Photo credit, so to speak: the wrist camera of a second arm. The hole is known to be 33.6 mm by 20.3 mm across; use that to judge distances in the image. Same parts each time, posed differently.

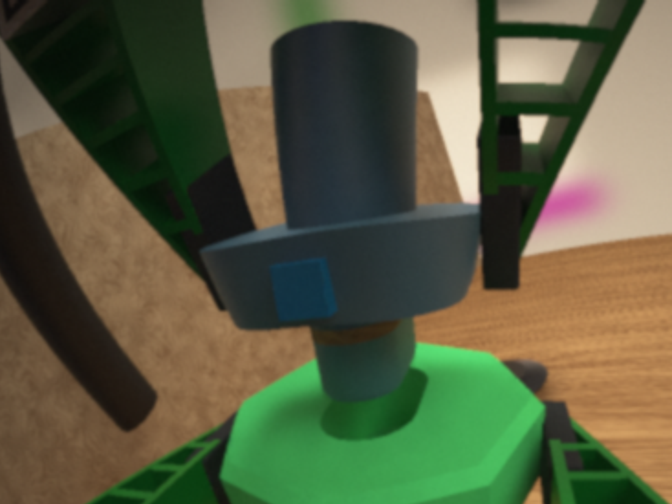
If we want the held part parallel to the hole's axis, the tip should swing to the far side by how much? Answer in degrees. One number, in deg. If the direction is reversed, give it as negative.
0.0
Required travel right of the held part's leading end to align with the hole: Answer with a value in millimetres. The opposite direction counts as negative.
0
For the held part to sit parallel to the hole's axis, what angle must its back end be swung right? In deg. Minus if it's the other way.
0.0
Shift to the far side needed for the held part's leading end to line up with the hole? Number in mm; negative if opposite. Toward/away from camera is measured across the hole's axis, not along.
0
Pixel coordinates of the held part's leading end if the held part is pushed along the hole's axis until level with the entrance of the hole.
[376, 397]
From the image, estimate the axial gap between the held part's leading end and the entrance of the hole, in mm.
7 mm

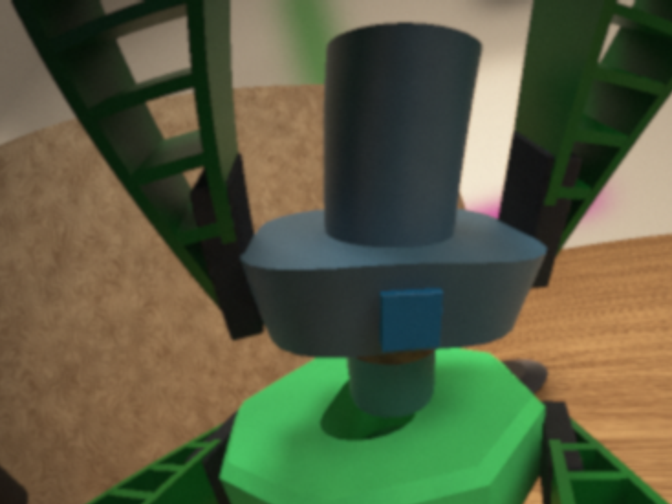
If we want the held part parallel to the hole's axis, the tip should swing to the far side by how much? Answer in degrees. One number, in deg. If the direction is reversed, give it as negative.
-6.5
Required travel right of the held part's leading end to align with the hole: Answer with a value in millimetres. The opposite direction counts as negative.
-3
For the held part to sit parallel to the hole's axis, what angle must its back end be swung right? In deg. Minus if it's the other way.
-5.4
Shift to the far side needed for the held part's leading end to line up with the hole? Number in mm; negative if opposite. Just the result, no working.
+1
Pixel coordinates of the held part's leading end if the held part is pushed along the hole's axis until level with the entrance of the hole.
[390, 397]
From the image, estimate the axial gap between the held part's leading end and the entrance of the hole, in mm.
5 mm

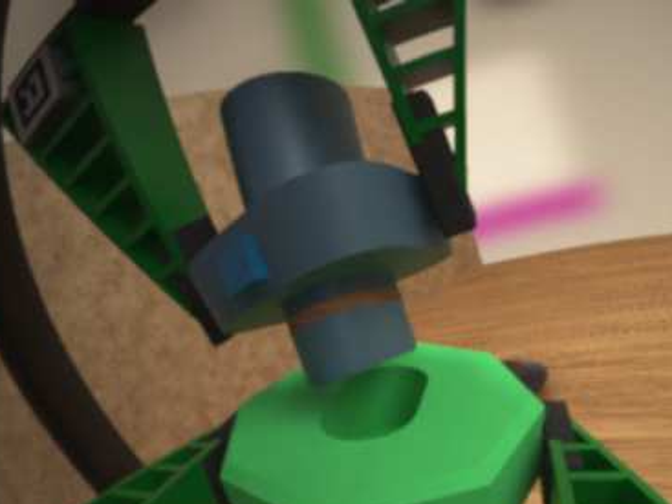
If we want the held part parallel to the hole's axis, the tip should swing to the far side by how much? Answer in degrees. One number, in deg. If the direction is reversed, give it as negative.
+21.8
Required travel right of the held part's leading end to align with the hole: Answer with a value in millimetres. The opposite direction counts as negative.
+1
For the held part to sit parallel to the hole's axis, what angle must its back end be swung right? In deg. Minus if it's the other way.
+11.5
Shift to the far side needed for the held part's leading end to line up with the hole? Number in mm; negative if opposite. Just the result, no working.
0
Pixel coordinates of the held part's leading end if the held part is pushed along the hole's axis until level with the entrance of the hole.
[372, 398]
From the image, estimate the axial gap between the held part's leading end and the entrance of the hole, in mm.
7 mm

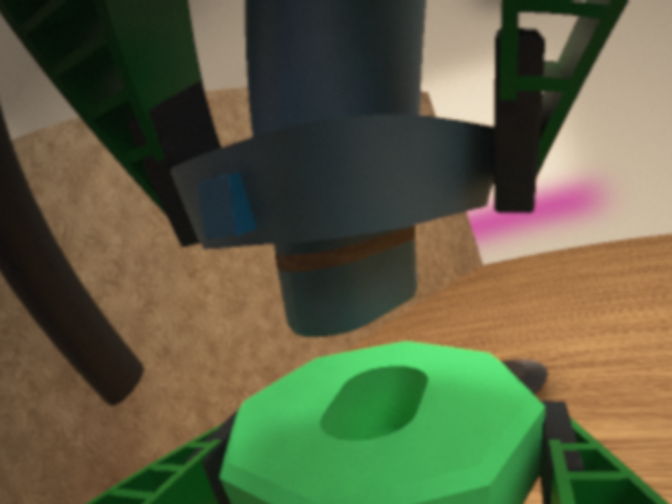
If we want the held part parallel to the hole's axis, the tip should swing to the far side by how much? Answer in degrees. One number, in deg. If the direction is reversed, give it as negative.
-3.0
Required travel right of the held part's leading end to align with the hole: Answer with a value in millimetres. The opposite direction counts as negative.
+1
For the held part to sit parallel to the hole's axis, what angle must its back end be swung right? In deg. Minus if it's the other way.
-0.2
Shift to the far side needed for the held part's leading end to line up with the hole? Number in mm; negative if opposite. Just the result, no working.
+4
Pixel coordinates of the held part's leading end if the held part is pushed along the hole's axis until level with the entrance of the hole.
[371, 407]
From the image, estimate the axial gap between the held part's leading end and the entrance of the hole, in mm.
21 mm

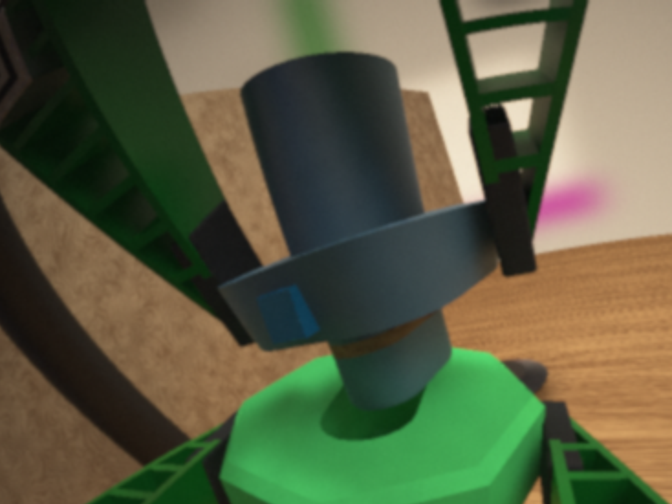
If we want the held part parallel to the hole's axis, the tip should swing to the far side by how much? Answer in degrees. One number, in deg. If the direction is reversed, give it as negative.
+3.8
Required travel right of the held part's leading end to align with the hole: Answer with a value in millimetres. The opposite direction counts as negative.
-7
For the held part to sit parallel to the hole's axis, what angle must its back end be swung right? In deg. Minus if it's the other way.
+10.3
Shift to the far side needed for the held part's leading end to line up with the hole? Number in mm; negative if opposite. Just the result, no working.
-1
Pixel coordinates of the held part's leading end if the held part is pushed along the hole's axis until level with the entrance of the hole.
[406, 391]
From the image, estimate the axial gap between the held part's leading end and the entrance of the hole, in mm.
4 mm

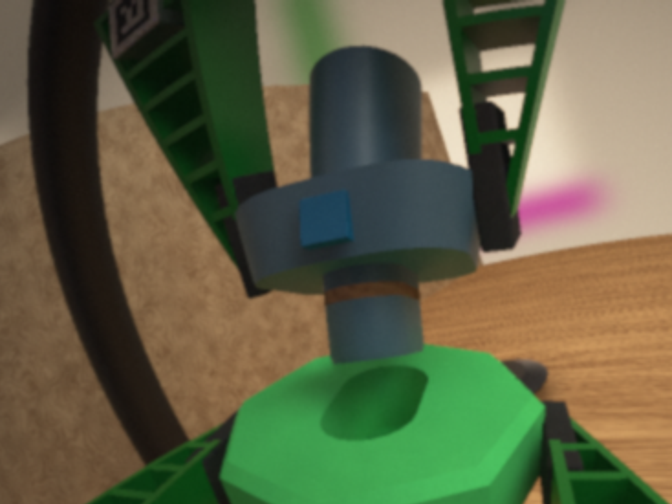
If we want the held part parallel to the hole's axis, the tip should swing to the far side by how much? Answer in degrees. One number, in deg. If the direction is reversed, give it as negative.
+20.0
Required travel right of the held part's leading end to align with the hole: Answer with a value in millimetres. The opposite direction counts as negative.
-2
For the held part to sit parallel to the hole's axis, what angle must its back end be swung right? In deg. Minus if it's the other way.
-1.7
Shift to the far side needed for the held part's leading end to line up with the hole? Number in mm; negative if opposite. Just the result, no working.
-2
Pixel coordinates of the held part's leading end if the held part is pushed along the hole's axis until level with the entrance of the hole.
[386, 391]
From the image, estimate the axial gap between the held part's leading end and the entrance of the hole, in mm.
8 mm

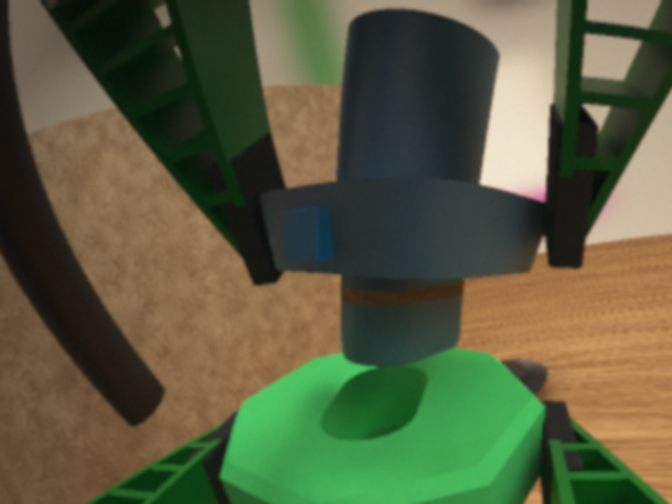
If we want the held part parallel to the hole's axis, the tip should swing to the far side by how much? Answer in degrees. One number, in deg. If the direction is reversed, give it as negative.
+4.7
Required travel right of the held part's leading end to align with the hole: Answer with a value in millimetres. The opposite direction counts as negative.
-7
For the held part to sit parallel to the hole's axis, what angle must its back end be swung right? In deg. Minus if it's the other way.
-7.3
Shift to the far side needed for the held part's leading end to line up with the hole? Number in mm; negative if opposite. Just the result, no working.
-1
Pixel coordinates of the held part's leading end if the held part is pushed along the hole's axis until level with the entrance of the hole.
[408, 390]
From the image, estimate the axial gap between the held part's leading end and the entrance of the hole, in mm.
10 mm
